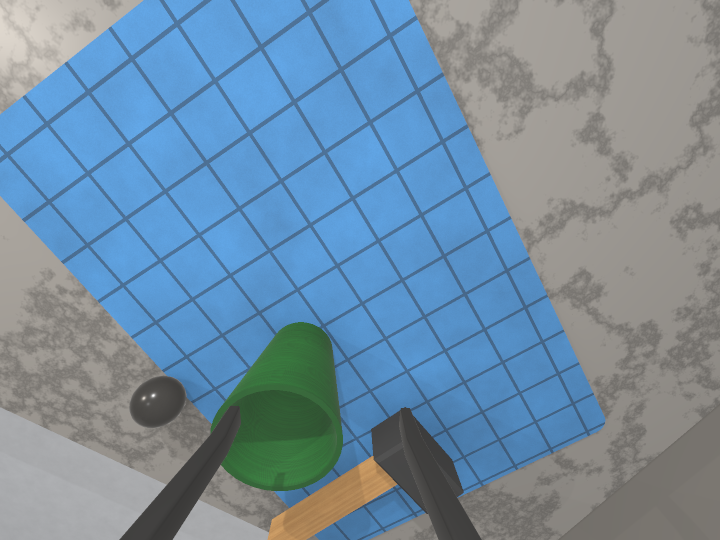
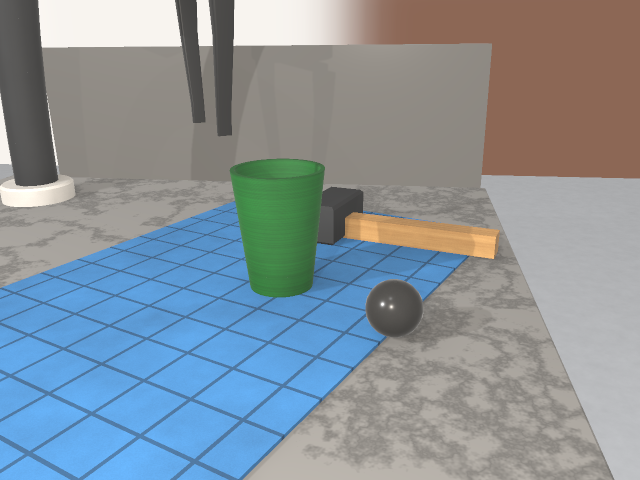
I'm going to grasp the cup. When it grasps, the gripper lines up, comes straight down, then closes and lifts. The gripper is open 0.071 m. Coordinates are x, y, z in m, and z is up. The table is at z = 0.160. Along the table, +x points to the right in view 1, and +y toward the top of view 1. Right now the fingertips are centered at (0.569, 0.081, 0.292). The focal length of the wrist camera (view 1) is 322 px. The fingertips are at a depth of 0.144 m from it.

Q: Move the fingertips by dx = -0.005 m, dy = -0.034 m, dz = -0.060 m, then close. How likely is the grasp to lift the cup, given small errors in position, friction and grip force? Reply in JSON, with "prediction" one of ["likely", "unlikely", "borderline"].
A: {"prediction": "likely"}

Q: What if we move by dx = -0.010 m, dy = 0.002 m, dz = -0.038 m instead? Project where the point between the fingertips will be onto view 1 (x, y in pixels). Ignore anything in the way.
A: (309, 365)

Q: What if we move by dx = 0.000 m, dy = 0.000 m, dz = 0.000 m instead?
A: (320, 416)

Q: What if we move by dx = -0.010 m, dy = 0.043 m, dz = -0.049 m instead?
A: (307, 289)

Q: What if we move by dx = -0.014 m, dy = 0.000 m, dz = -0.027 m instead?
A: (298, 380)
